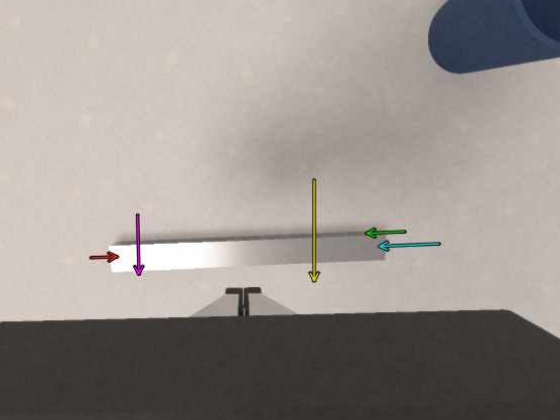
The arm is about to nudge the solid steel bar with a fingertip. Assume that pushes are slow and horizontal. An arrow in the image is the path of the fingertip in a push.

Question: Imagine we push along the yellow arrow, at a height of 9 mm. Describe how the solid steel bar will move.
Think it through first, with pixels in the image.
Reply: The push goes from (314, 179) to (314, 280).
In the image, it goes mostly down.
The center of mass is at (248, 250).
The push's line passes right of the center of mass.
Pushing down, right of the center of mass, turns it clockwise.
Answer: It slides, and turns clockwise by about 20° (seen from above).
